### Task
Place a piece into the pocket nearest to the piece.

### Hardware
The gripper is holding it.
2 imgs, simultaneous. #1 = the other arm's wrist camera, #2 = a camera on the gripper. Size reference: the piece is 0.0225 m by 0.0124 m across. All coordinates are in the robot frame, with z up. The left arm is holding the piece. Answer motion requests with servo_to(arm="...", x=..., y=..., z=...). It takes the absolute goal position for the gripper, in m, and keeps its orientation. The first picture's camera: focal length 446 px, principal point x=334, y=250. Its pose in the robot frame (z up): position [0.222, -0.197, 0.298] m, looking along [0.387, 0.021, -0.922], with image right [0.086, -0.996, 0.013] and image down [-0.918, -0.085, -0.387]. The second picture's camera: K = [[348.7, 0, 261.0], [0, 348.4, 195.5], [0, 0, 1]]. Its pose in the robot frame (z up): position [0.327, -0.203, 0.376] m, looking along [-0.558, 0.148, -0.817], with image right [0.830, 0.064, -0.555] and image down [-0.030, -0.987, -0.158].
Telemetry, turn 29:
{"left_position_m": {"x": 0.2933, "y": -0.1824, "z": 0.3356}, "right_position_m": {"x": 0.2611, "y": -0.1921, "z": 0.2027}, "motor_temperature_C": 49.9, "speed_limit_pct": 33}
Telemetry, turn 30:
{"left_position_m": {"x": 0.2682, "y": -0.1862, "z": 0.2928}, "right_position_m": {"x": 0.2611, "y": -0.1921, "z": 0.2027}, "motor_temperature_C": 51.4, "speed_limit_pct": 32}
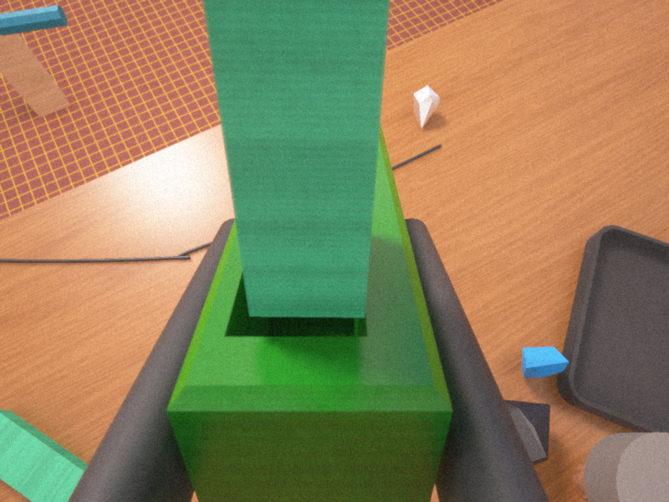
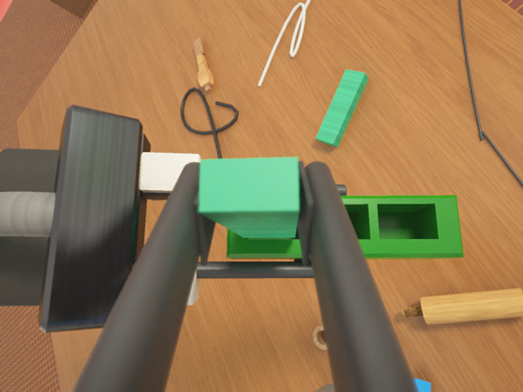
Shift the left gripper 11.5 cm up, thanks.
servo_to(arm="left", x=0.2682, y=-0.1862, z=0.4078)
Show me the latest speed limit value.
32%
